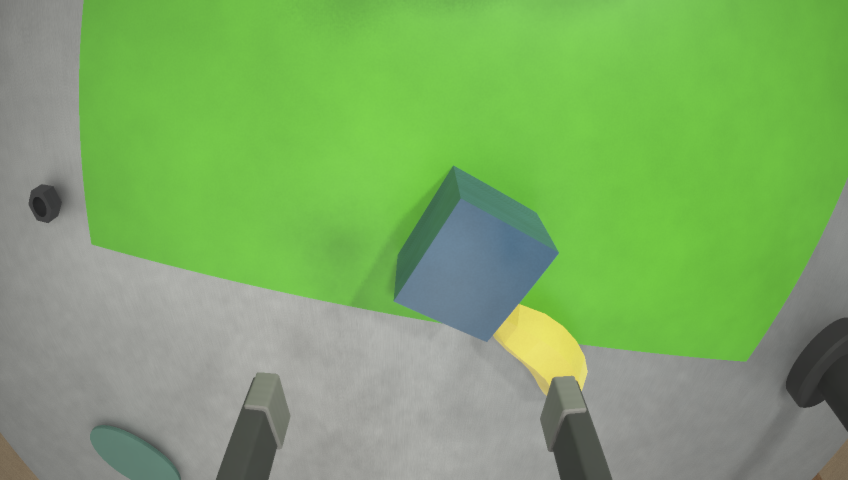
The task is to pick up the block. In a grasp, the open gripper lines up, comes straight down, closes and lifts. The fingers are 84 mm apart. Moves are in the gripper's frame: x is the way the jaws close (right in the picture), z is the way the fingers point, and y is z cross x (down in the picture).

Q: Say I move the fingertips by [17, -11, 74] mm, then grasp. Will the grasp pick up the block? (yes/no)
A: yes
